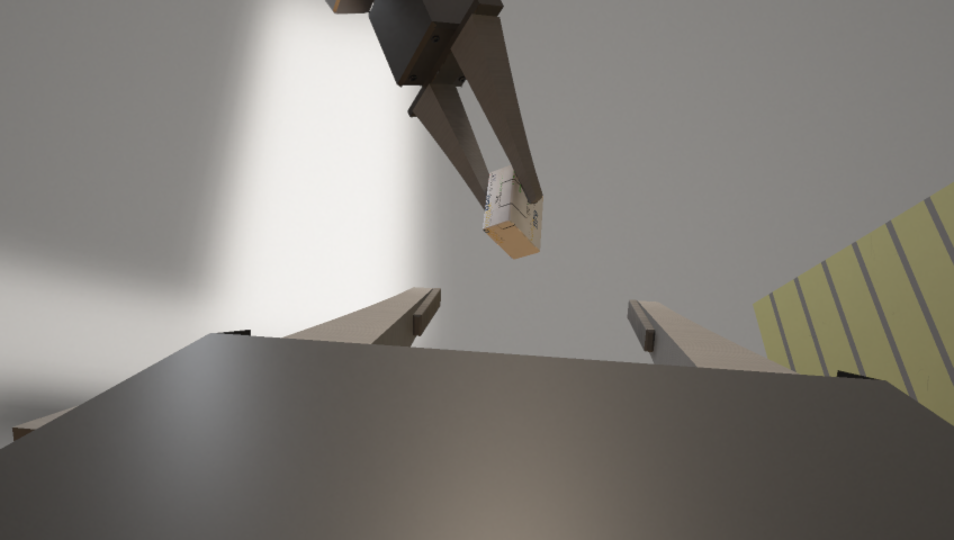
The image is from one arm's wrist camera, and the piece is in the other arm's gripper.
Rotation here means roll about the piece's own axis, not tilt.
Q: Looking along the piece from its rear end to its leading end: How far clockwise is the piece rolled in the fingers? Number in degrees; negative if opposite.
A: -27
